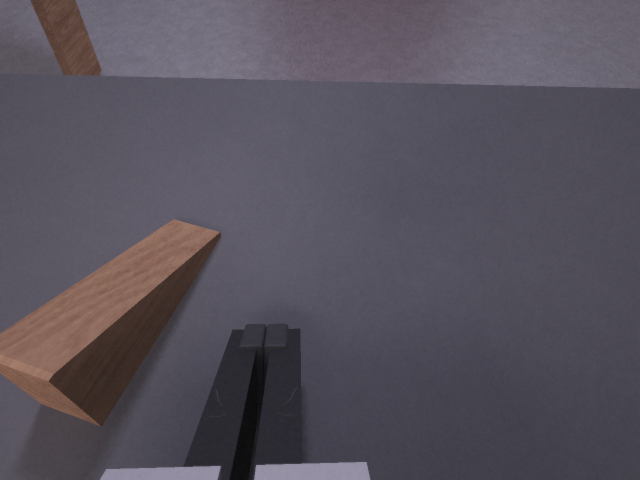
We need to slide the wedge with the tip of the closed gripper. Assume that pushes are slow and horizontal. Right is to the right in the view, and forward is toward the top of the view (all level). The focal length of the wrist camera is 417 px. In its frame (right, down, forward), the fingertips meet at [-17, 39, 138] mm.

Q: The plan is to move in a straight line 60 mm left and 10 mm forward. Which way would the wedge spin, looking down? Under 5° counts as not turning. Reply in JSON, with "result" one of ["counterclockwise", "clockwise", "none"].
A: {"result": "clockwise"}
